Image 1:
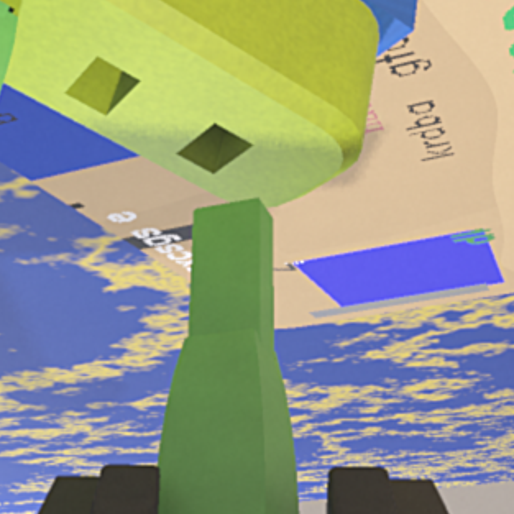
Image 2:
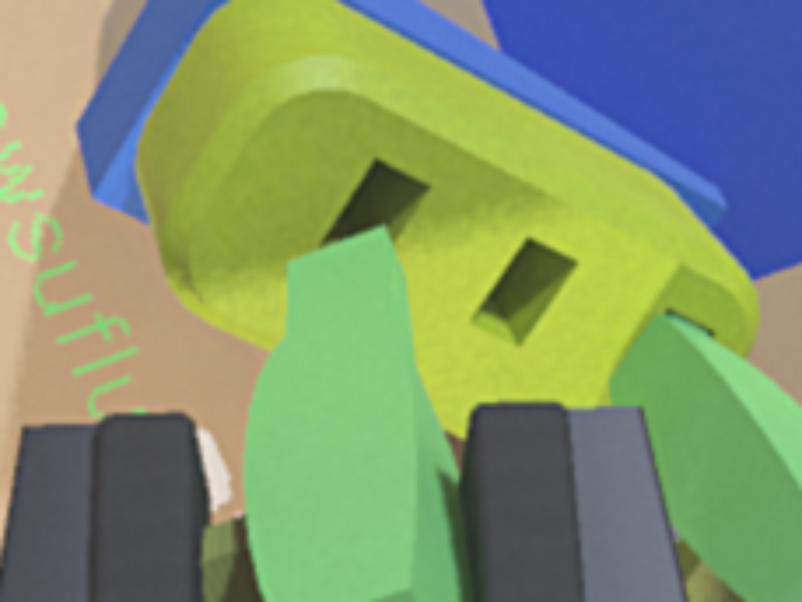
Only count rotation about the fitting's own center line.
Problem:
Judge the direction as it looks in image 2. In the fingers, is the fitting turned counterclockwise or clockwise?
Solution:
counterclockwise

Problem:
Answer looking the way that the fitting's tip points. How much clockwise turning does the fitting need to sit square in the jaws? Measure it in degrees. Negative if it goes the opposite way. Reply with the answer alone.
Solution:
+20.2

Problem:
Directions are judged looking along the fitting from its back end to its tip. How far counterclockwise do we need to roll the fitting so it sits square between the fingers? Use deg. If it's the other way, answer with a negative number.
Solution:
-20.2

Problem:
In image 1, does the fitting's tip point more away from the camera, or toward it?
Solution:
away

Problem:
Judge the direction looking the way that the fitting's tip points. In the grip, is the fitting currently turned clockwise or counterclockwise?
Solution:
counterclockwise

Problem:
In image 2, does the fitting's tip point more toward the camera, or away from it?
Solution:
away
